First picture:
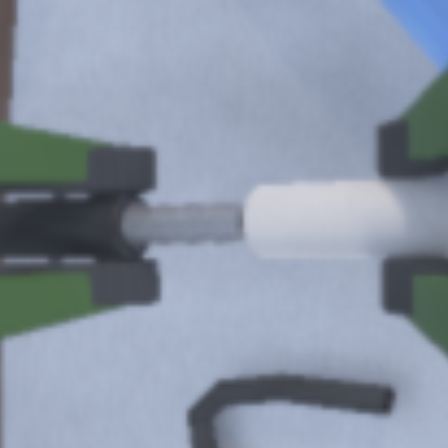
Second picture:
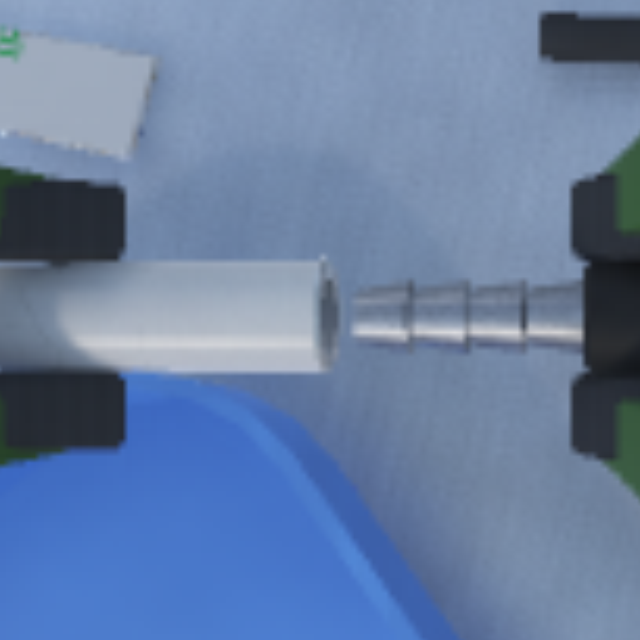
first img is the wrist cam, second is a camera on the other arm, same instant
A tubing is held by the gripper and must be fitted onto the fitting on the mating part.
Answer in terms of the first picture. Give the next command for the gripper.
It's lined up and straight, so push it straight on.
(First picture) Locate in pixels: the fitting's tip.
(246, 222)
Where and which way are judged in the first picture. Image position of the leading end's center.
(262, 222)
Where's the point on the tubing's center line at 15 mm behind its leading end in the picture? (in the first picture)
(352, 219)
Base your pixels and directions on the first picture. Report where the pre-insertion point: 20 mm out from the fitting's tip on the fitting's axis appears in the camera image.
(365, 218)
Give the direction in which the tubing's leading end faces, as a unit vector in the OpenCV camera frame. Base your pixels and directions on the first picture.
[-0.83, 0.02, 0.56]
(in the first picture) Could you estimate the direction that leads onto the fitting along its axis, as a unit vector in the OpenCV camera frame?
[-0.83, 0.02, 0.56]
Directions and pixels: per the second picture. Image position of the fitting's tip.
(358, 316)
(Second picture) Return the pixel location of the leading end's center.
(329, 316)
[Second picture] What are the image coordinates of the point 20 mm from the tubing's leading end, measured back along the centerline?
(131, 316)
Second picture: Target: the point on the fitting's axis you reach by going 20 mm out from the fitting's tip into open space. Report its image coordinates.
(158, 316)
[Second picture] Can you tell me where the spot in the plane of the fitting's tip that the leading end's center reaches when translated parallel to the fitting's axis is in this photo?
(358, 316)
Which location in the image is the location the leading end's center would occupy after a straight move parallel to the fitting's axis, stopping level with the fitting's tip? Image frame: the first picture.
(246, 222)
